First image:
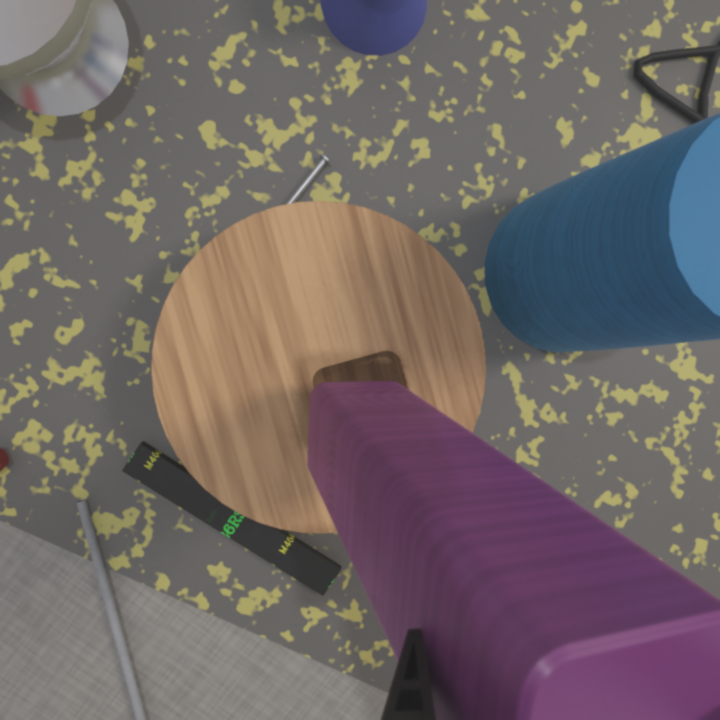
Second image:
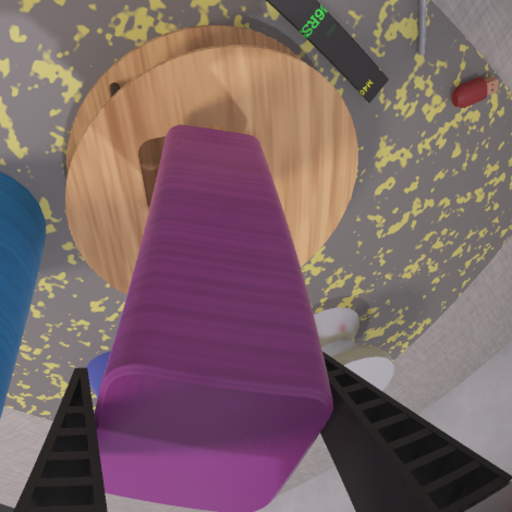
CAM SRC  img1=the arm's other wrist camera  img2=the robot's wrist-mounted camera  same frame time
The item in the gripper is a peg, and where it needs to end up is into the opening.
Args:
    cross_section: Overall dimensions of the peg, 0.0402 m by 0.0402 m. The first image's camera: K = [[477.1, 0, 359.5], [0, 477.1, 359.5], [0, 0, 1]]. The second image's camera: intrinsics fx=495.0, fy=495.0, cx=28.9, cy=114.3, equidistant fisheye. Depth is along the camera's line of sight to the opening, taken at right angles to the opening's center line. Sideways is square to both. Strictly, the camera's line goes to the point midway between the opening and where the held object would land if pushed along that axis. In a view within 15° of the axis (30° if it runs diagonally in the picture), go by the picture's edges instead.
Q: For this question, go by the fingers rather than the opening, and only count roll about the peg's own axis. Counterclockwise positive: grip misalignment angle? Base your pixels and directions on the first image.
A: -5°
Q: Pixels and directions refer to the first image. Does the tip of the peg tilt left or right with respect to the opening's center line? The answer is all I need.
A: Left
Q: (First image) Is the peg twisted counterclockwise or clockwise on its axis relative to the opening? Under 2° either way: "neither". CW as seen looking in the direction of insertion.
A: Clockwise
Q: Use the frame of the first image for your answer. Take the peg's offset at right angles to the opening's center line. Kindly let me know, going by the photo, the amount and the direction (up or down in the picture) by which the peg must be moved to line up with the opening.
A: Up, 7.9 mm
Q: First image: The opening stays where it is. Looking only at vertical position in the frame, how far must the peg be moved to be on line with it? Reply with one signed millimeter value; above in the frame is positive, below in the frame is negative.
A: +7.9 mm
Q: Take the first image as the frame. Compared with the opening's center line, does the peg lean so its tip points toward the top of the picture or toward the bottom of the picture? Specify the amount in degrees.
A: 8° up
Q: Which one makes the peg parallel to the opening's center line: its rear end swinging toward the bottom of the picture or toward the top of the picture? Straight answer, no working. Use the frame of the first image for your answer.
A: Up
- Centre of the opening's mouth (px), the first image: (365, 403)
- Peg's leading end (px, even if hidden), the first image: (355, 427)
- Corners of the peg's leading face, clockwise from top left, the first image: (312, 384), (401, 382), (395, 467), (309, 474)
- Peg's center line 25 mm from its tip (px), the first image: (375, 451)
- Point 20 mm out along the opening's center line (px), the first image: (368, 410)
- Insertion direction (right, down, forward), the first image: [-0.05, -0.06, 1.00]
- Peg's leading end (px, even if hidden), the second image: (207, 174)
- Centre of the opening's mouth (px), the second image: (187, 172)
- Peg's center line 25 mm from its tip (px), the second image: (208, 199)
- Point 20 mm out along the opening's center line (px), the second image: (196, 196)
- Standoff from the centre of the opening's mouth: 1.54 cm
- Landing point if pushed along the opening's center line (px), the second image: (199, 156)
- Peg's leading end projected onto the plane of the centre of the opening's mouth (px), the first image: (354, 420)
